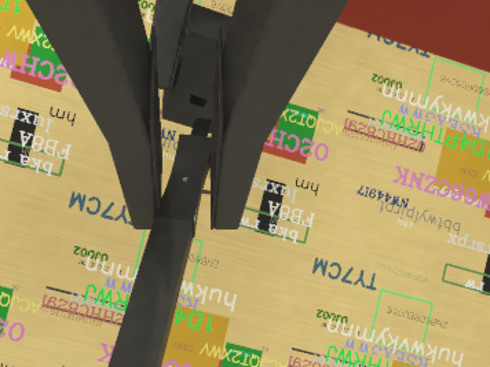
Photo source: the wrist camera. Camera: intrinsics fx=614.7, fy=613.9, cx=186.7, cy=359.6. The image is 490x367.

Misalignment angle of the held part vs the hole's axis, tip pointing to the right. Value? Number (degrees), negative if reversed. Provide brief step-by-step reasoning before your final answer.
Tip at x=203, y=121
50 mm back along its center line: x=162, y=269
If it were straight, that would be at x=207, y=253
The difference has a component of 46.5 px to the left
At about 5.5 px/mm, that's 46.5 / 5.5 = 8.5 mm
Its tail end leans asin(8.5 / 50) = 10° that way, so its tip points to the right
=> +10

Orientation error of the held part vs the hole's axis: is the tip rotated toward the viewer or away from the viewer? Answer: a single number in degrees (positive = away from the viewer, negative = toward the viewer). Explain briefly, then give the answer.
Tip at x=203, y=121
50 mm back along its center line: x=162, y=269
If it were straight, that would be at x=207, y=253
The difference has a component of 18.3 px away from the viewer
At about 4.38 px/mm, that's 18.3 / 4.38 = 4.2 mm
Its tail end leans asin(4.2 / 50) = 5° that way, so its tip points toward the viewer
=> -5

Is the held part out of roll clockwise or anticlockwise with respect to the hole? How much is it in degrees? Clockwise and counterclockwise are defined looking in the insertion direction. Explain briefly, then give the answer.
Across its tip, its midline runs from x=195, y=120 to x=211, y=122
Matched to the hole, that would run from x=195, y=118 to x=211, y=124
So it's rolled about 17° anticlockwise
=> Anticlockwise, 17°
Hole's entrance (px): x=198, y=101
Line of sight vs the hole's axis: 24°
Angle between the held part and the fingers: 70°
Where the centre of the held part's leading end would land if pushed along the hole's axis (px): x=203, y=103
